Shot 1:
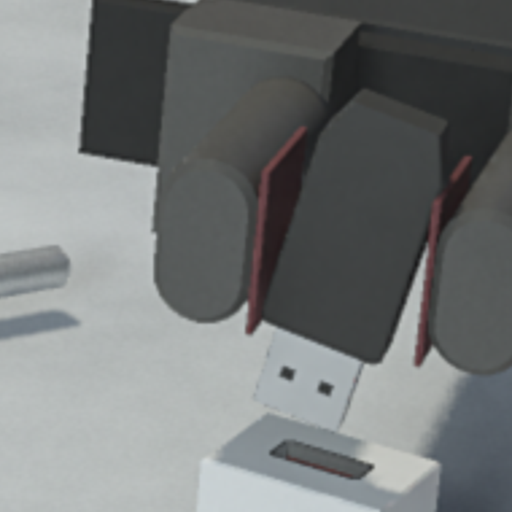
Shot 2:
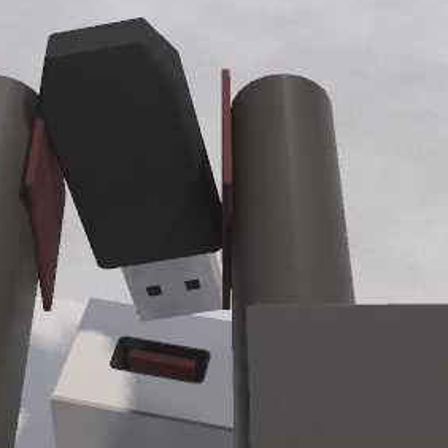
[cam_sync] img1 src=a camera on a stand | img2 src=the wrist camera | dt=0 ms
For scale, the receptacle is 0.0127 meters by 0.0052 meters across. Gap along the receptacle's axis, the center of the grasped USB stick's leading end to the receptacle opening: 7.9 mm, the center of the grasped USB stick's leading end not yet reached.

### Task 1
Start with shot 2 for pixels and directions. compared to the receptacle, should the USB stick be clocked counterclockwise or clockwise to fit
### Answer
clockwise
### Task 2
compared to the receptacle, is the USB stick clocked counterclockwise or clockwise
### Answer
counterclockwise
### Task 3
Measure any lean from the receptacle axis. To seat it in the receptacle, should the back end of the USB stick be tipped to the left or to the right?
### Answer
right
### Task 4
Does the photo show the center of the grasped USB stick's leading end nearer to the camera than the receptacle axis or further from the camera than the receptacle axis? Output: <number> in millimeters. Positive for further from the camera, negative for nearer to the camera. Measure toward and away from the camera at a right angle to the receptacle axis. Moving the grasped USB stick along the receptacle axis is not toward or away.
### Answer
3
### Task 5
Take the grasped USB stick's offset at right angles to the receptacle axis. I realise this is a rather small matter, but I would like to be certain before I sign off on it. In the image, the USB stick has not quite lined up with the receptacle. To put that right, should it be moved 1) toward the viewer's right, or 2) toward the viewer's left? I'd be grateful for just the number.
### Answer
2
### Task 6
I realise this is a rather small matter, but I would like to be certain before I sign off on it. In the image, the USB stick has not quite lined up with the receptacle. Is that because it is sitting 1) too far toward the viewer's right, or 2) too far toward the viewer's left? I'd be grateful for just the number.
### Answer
1
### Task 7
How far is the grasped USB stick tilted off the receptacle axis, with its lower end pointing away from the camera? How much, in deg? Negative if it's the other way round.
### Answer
-3
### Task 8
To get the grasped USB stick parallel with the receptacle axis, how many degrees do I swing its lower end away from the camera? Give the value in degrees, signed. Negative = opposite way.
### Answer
3
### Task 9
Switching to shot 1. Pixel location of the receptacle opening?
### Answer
(321, 460)
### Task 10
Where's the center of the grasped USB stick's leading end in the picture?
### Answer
(298, 410)
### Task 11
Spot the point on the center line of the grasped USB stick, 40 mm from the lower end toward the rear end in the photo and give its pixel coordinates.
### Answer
(389, 146)
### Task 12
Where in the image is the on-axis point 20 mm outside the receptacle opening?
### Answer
(335, 321)
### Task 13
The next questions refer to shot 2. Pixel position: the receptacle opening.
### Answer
(160, 359)
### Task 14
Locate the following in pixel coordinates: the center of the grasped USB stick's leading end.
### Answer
(183, 304)
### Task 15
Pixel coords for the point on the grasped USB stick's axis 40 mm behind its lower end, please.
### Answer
(106, 72)
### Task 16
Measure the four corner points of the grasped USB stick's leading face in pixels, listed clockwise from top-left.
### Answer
(141, 299), (225, 286), (226, 310), (140, 323)
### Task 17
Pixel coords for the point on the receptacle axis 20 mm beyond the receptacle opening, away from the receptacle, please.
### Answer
(157, 259)
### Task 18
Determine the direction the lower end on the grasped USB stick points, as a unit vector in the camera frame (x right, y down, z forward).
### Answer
[0.20, 0.79, 0.58]
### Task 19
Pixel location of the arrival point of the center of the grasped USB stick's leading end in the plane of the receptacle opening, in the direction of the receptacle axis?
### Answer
(183, 342)
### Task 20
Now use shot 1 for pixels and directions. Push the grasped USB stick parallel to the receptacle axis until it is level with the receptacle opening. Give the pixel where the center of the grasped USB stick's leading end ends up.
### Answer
(292, 464)
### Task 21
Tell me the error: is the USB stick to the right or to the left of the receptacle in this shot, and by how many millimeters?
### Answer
To the left, 4 millimeters
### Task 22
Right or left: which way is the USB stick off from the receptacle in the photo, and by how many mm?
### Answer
Left, 4 mm
